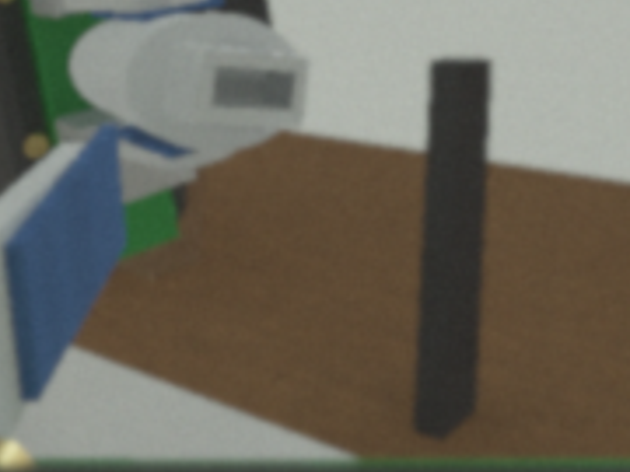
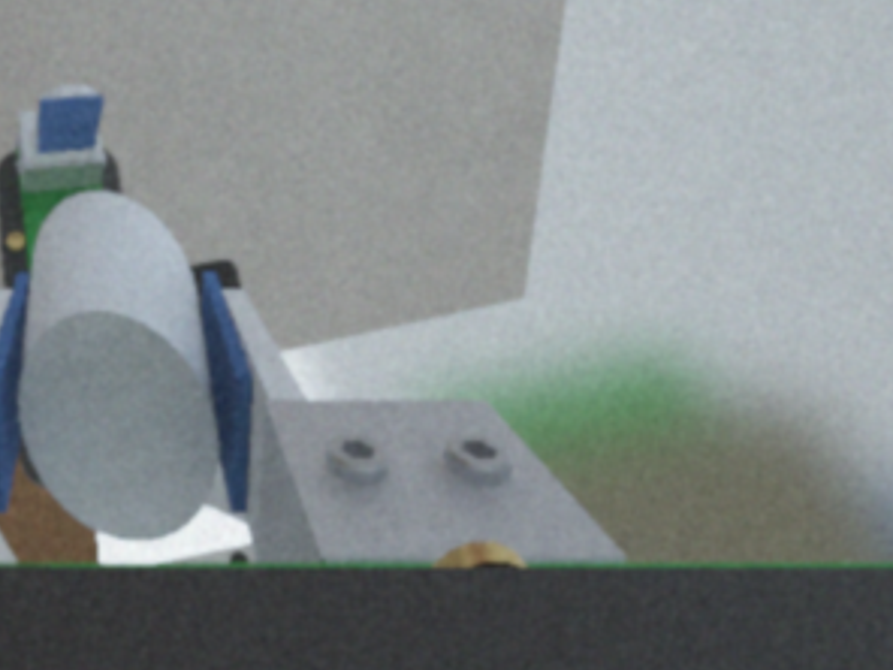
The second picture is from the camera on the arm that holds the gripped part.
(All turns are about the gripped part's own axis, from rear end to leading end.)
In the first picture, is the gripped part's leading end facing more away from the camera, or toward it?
toward

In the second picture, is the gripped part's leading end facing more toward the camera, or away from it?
away

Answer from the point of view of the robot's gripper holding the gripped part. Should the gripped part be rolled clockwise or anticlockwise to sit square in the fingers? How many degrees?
18 degrees clockwise
